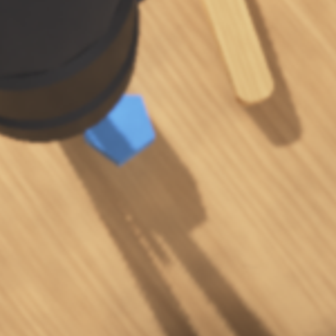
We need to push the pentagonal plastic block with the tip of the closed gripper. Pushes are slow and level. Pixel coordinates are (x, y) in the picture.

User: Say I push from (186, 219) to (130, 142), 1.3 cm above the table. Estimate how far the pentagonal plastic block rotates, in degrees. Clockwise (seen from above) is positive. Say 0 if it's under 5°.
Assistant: 0
